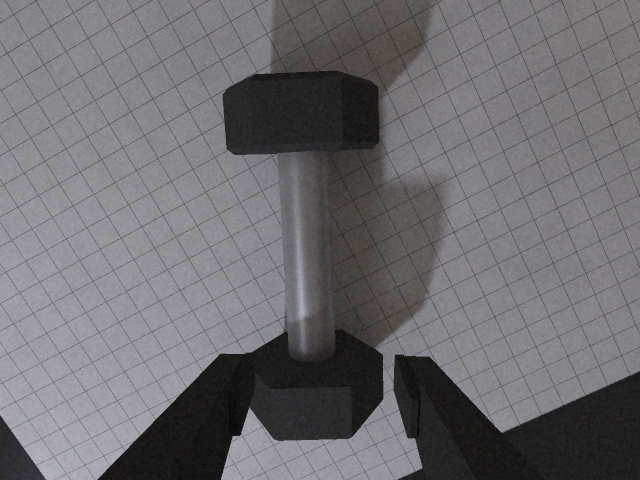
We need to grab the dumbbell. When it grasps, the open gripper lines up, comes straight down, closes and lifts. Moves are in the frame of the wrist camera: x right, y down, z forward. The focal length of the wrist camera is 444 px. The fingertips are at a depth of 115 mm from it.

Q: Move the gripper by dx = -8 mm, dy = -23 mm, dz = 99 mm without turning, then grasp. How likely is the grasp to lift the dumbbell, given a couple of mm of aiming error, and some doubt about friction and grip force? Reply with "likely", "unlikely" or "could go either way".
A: could go either way
